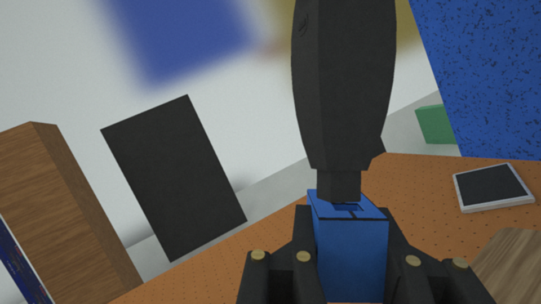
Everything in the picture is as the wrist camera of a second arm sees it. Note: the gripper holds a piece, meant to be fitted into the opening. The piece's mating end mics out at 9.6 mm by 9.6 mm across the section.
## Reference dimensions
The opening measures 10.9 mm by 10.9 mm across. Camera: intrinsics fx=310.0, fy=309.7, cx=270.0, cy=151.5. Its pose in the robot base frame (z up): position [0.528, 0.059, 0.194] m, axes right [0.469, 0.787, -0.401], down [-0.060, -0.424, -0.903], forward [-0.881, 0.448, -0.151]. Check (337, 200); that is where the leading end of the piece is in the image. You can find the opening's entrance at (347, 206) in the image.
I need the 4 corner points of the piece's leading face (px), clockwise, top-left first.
(317, 198), (344, 197), (359, 202), (330, 202)
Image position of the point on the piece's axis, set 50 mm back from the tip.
(339, 32)
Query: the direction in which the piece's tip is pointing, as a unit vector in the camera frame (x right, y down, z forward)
[-0.01, 1.00, -0.01]
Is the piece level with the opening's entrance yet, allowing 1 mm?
No
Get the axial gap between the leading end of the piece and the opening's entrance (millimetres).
10.9 mm
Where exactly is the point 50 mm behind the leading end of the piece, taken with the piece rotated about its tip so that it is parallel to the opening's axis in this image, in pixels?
(344, 24)
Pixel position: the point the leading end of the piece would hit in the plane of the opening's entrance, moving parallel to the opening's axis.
(336, 234)
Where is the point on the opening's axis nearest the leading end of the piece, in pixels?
(348, 178)
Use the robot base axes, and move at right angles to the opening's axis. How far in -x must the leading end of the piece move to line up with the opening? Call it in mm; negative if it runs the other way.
+19.7
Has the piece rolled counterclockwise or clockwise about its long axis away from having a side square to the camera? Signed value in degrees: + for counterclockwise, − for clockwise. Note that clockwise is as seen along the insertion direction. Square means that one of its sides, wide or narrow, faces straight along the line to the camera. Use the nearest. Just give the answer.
+27.8
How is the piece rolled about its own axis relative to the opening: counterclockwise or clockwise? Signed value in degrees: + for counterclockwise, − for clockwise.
+15.8
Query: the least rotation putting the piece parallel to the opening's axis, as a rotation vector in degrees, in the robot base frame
[4, 6, -3]
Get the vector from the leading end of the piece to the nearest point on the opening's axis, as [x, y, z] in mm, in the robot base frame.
[-19.7, 22.3, -4.9]
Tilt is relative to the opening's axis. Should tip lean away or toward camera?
away
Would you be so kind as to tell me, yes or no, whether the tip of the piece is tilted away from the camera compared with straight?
No
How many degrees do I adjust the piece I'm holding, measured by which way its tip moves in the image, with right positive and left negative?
-1.7°
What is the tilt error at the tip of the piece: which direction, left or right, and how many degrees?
Right, 1.7°
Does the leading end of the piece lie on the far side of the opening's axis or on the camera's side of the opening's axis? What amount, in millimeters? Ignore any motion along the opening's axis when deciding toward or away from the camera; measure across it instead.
Camera's side, 30.0 mm
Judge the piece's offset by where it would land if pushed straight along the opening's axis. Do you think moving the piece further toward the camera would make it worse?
Yes
